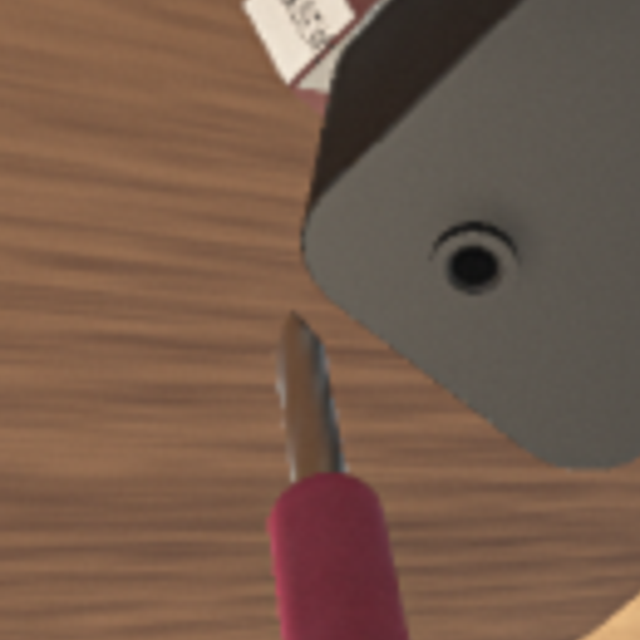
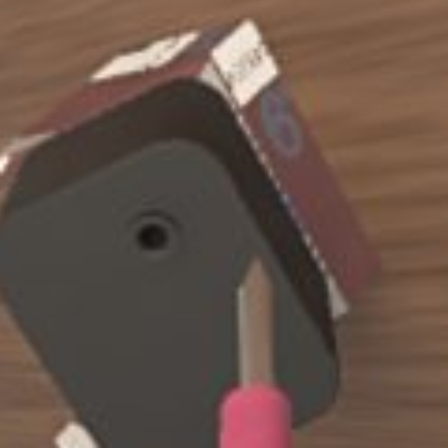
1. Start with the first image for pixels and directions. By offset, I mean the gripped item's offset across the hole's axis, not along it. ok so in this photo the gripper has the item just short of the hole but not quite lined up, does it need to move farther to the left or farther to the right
farther to the right
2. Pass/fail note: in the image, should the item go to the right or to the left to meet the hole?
To the right
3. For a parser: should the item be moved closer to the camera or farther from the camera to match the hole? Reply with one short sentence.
It should be moved farther from the camera.
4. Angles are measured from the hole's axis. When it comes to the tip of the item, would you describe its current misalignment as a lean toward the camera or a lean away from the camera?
Away
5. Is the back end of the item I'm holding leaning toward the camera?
Yes.
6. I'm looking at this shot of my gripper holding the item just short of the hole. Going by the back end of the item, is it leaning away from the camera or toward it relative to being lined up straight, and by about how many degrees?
Toward the camera, 5°
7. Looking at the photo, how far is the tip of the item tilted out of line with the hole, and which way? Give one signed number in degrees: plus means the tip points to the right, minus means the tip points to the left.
-11°
